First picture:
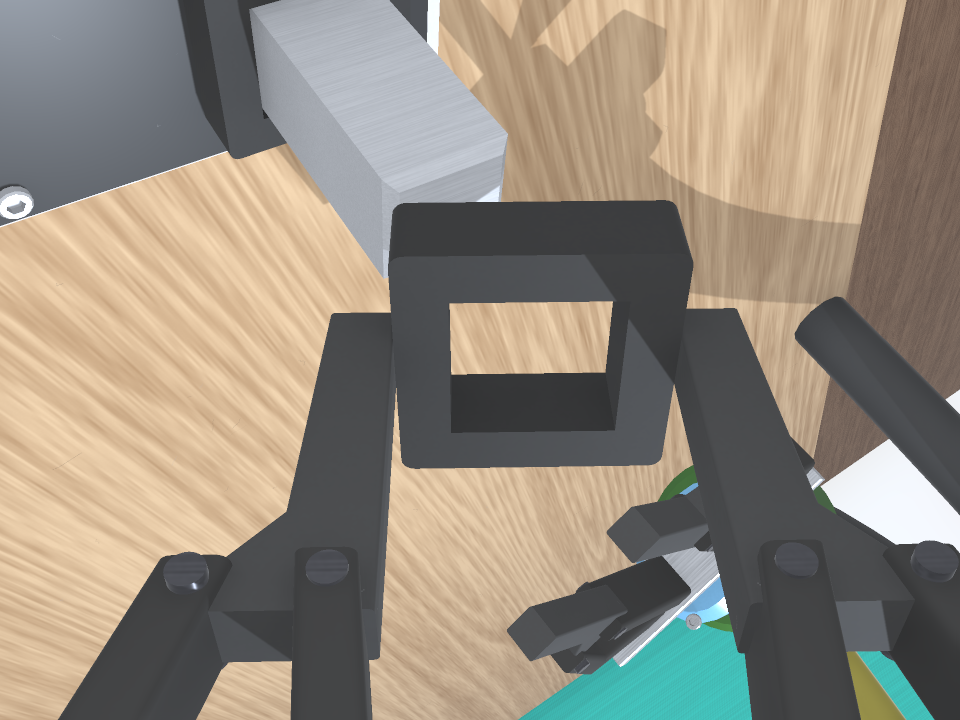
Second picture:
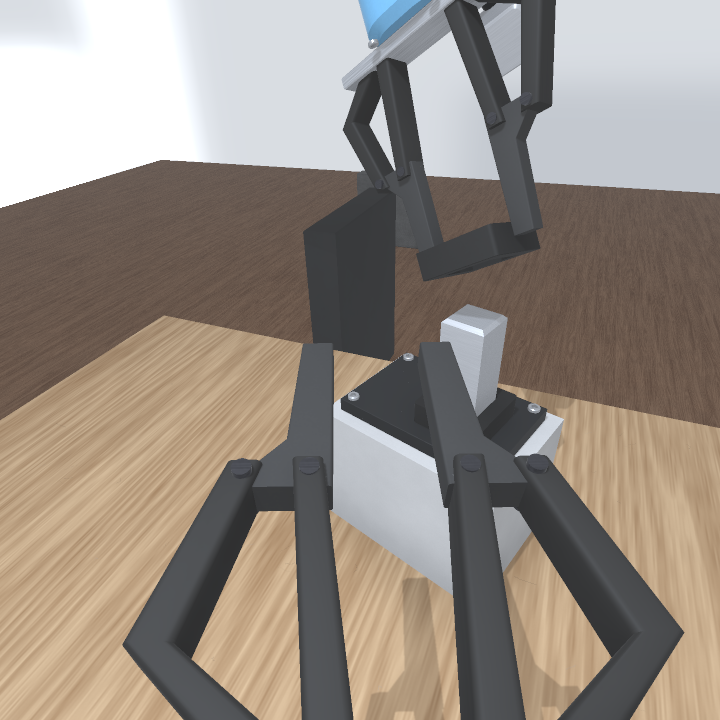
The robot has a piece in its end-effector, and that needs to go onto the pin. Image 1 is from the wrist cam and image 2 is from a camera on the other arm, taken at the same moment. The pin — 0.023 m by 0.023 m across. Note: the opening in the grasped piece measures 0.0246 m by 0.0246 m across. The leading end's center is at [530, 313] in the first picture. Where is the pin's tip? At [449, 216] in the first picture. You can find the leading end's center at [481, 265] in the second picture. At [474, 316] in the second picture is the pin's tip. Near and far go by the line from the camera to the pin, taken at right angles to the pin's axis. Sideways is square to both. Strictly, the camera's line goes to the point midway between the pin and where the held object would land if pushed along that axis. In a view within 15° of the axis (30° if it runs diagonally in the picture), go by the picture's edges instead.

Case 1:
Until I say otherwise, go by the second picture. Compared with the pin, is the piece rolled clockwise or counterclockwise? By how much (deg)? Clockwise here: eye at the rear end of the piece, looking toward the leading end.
0 degrees
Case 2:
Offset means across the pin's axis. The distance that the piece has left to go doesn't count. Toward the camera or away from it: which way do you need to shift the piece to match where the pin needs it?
Toward
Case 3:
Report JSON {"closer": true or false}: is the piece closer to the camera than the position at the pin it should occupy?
{"closer": false}
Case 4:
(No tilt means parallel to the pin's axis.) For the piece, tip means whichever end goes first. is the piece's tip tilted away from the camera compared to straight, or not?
no
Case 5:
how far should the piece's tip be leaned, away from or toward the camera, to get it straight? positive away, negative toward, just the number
+26°
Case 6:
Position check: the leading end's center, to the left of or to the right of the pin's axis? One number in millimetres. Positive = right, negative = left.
0.5
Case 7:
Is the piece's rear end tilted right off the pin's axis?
No
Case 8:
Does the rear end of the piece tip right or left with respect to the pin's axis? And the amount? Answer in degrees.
Left, 21 degrees
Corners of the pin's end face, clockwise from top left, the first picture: [399, 193], [503, 154], [494, 236], [399, 274]
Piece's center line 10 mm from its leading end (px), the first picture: [534, 356]
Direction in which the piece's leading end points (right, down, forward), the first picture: [-0.02, -0.66, 0.75]
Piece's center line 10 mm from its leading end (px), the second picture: [476, 244]
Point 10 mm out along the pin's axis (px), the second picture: [477, 297]
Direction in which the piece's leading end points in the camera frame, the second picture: [0.27, 0.96, 0.05]
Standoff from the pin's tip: 25.3 mm
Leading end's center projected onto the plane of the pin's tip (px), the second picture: [476, 314]
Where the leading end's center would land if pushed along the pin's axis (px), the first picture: [447, 207]
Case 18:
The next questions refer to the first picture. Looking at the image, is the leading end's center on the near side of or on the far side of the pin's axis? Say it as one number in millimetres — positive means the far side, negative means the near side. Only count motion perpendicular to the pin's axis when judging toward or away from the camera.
-2.2
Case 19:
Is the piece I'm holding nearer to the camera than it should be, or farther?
It's nearer than it should be.
